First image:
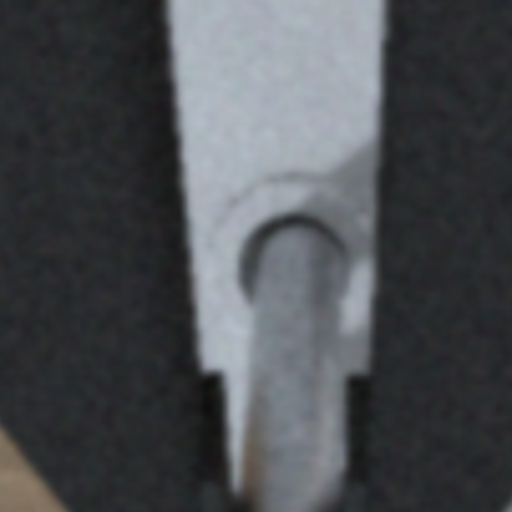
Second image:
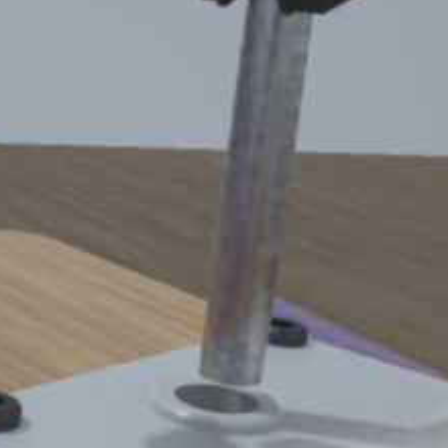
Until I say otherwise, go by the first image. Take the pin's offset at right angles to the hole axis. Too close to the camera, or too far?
Too close.
